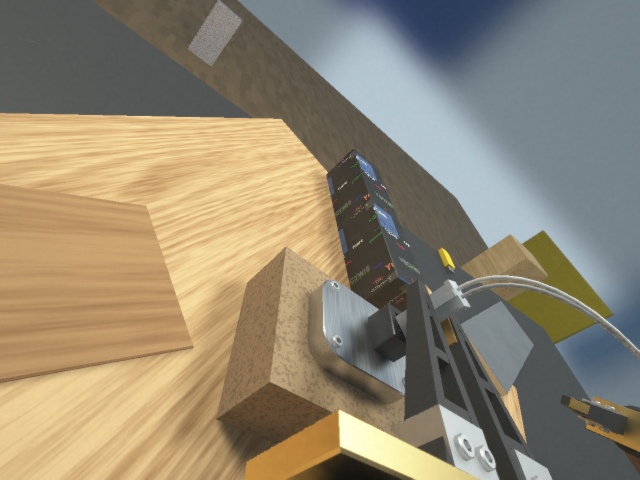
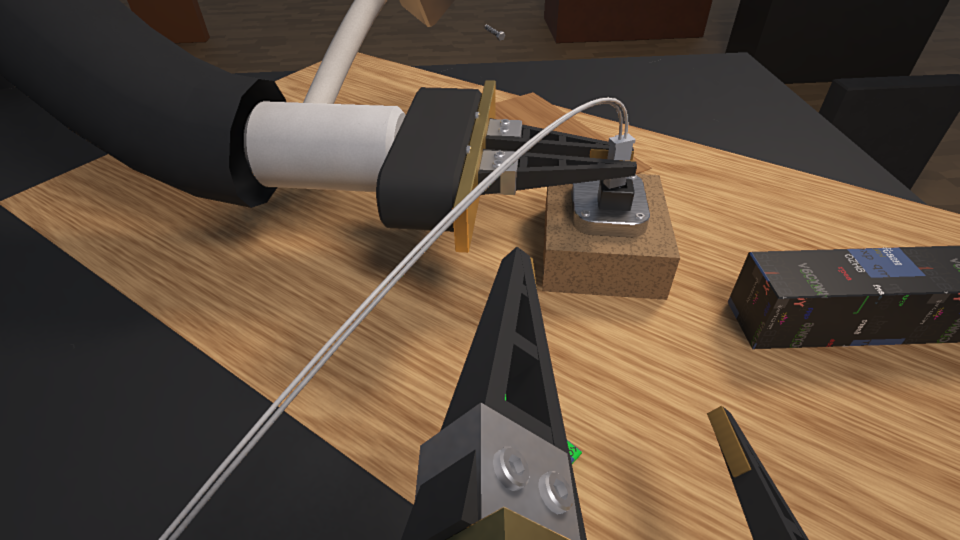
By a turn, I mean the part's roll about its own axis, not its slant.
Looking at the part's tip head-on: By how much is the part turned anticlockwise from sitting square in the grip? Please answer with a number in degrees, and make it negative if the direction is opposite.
-27.0
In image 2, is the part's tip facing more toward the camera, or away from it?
away
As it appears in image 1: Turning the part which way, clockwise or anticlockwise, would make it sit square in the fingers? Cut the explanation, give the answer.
clockwise
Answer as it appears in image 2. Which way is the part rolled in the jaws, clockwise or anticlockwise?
anticlockwise
